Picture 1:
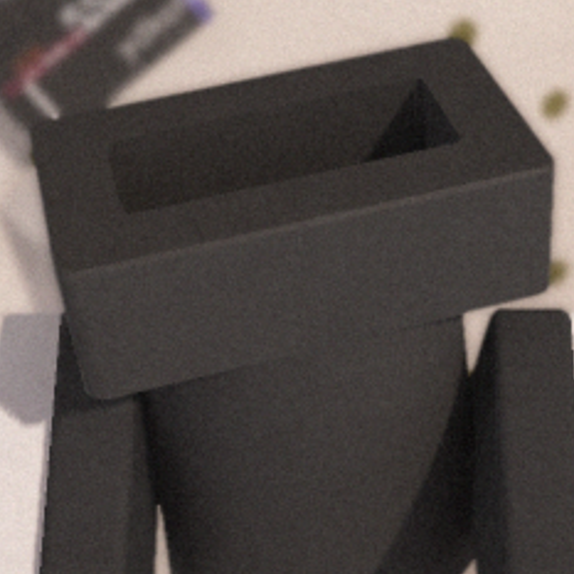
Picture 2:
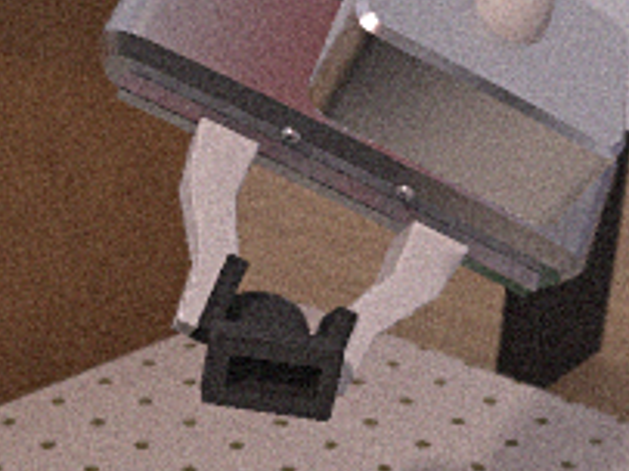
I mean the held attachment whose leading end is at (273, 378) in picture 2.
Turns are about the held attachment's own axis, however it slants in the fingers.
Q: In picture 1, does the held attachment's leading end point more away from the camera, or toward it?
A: toward
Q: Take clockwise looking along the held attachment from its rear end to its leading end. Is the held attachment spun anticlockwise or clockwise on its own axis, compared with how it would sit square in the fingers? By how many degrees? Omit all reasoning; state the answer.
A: 14.9 degrees clockwise
